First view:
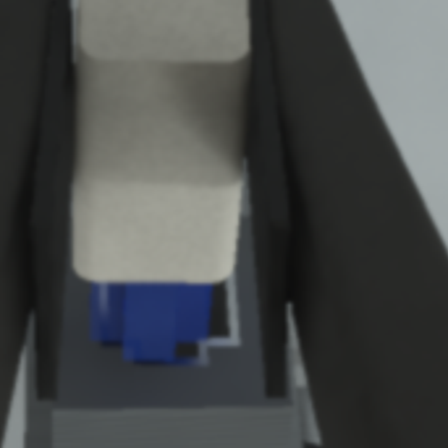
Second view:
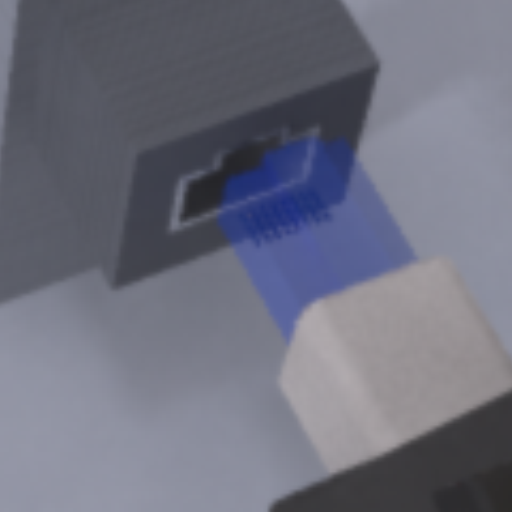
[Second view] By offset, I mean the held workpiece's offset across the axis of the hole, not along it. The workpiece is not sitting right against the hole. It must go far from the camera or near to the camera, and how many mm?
Far from the camera, by 1.1 mm.
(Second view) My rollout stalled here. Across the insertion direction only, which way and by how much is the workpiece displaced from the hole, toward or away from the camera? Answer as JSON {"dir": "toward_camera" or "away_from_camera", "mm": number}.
{"dir": "toward_camera", "mm": 1.1}
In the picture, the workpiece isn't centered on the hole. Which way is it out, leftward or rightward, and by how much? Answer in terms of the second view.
Rightward, 2.8 mm
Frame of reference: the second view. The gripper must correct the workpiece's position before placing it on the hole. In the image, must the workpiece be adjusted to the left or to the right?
To the left
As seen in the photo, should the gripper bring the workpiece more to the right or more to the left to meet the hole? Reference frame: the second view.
It should bring it more to the left.
